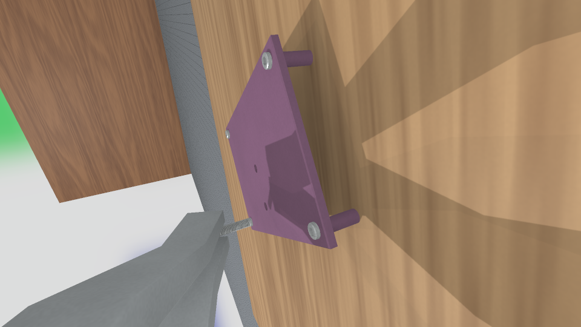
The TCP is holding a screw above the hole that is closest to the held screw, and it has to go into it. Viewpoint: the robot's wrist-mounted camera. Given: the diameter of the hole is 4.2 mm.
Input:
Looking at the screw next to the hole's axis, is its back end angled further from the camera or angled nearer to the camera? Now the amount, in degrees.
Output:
Can't tell exactly from this view: probably between 20 degrees nearer and 9 degrees further. I'd look again from closer, or from another side.

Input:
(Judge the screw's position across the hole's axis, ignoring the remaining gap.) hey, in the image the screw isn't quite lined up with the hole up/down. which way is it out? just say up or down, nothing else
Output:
down

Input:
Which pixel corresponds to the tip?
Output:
[248, 222]

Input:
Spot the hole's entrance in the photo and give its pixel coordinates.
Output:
[265, 206]

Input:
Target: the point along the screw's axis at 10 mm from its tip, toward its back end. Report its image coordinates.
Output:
[228, 228]

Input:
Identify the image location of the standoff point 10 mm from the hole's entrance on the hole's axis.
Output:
[245, 212]

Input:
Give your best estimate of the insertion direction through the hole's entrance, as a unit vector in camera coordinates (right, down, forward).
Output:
[0.90, -0.22, 0.39]

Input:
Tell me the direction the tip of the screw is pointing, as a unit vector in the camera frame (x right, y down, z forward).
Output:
[0.79, -0.16, 0.59]

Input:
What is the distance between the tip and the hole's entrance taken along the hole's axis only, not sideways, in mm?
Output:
10.1 mm

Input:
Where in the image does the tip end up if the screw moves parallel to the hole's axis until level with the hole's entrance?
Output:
[269, 215]

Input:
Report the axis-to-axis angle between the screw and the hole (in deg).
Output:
13 degrees
